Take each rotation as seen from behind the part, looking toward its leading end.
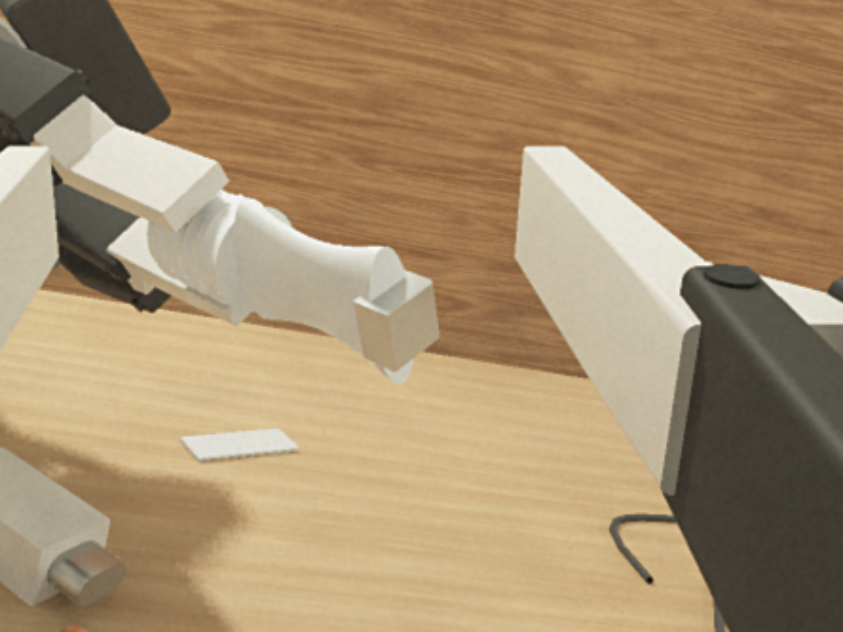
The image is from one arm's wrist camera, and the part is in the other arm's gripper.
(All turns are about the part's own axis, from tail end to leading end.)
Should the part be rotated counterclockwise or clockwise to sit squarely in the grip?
clockwise
